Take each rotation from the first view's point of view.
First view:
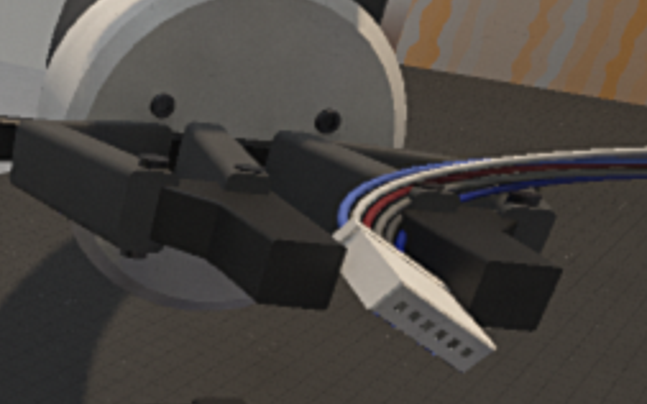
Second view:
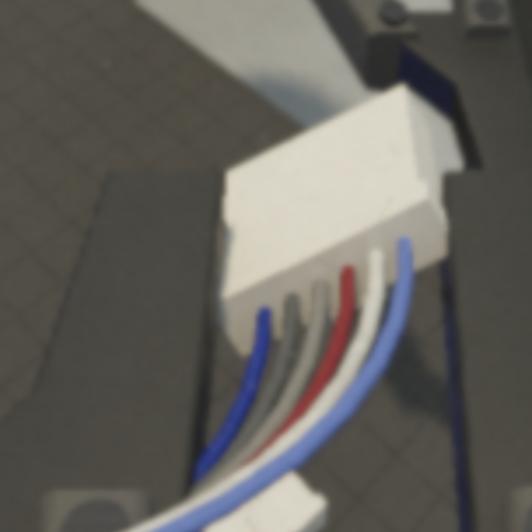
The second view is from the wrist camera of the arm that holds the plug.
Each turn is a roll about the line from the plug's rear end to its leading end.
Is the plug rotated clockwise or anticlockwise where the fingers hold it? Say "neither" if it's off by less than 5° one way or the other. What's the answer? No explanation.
clockwise
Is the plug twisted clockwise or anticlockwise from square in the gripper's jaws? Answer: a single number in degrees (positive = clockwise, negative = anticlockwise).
28
